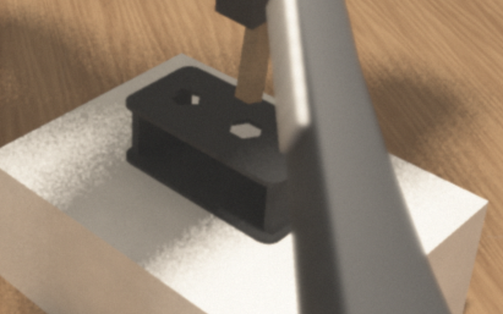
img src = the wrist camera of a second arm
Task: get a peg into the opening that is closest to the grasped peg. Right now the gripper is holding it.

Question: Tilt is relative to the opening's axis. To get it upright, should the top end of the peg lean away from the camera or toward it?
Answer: away

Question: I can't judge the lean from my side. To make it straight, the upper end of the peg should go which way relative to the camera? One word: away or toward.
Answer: away

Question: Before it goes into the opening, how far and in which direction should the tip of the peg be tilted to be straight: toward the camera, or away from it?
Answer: 3° toward the camera

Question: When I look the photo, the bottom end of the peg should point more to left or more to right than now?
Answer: right

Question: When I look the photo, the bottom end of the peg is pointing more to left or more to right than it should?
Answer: left
